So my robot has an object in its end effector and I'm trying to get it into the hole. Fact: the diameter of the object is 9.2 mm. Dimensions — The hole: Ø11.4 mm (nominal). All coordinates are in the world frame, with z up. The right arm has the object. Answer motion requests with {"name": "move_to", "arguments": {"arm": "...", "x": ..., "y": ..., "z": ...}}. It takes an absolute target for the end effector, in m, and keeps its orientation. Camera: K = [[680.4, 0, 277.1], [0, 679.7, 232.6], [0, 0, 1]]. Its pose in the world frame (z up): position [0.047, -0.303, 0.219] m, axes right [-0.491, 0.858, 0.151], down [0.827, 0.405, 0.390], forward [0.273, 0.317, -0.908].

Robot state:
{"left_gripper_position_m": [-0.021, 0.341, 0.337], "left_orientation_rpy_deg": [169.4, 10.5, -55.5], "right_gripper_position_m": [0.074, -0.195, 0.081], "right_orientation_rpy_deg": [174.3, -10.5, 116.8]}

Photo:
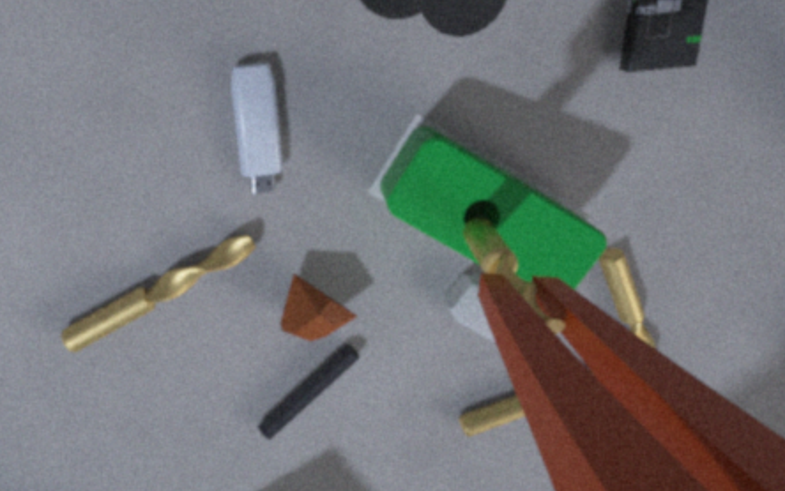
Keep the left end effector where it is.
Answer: {"name": "move_to", "arguments": {"arm": "left", "x": -0.021, "y": 0.341, "z": 0.337}}

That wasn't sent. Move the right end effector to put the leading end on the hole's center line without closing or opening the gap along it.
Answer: {"name": "move_to", "arguments": {"arm": "right", "x": 0.070, "y": -0.196, "z": 0.081}}
